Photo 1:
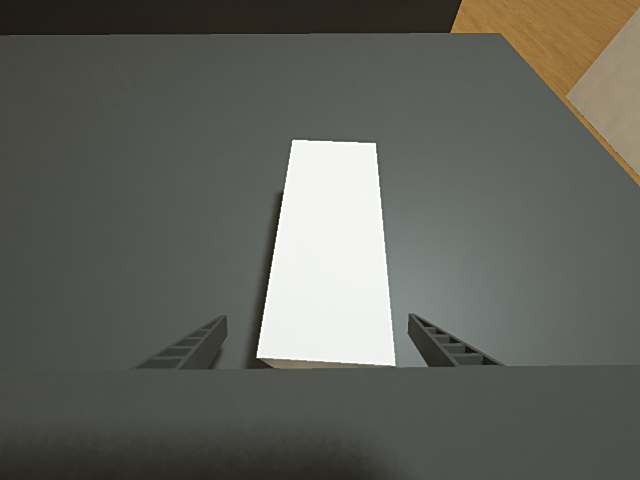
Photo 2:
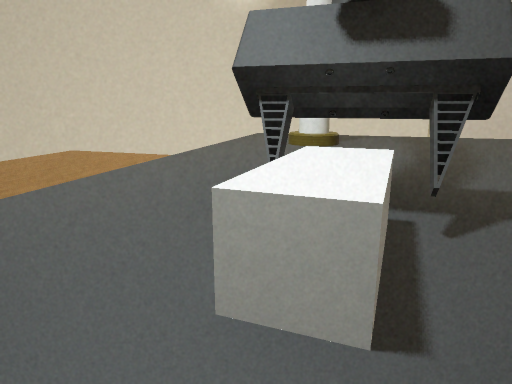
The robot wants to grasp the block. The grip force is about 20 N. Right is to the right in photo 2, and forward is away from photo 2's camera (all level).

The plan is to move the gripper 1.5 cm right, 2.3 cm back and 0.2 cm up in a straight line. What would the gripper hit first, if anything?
The block
